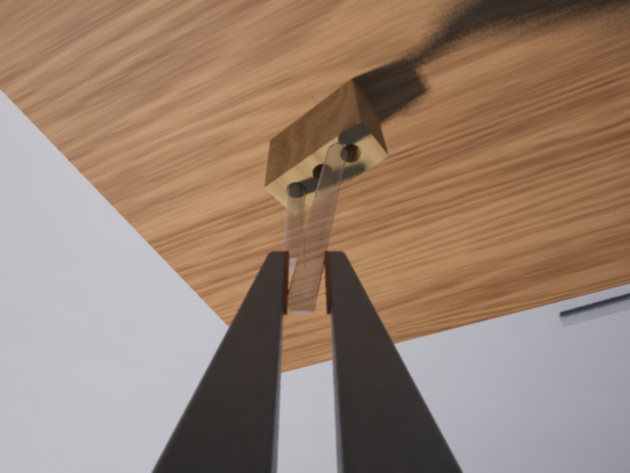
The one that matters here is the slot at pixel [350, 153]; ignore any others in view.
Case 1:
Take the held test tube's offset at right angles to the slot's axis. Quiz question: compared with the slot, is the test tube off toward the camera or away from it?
Toward it
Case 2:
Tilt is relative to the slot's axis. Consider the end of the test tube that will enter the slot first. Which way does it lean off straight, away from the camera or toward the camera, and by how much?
Away from the camera, 2°
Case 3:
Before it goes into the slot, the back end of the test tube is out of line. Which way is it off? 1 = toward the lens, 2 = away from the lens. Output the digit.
1
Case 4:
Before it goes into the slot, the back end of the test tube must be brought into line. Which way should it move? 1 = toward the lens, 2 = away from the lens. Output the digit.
2
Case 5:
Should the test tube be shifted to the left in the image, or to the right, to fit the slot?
It should be shifted to the right.
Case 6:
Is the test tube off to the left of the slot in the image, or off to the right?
It's off to the left.
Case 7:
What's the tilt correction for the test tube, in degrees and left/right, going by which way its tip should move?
10° left
